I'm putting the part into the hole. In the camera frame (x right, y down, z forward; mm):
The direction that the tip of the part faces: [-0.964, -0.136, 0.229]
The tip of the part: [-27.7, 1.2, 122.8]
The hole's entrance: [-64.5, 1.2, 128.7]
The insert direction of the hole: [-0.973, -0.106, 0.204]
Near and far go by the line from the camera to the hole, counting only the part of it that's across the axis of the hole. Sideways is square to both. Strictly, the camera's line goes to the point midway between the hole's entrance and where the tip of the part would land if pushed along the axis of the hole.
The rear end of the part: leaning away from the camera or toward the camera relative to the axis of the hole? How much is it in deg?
1° toward

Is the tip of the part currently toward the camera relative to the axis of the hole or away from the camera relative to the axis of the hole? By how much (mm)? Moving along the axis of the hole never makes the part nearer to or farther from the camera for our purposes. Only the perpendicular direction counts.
1.4 mm away

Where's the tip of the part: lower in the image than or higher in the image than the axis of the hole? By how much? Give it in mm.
4.1 mm higher

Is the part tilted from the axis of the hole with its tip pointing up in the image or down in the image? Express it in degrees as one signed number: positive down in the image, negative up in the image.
-2
